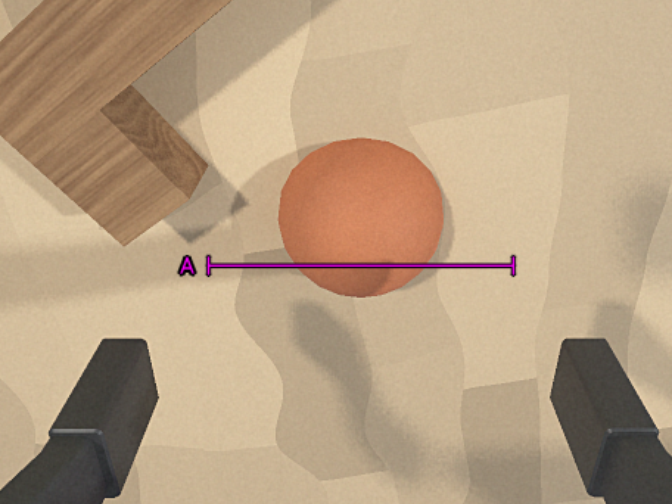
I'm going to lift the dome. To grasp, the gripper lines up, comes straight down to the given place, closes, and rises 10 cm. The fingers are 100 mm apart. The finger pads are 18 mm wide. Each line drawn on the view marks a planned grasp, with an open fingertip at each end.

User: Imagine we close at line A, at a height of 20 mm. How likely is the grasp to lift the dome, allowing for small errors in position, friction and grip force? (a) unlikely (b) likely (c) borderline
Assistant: a
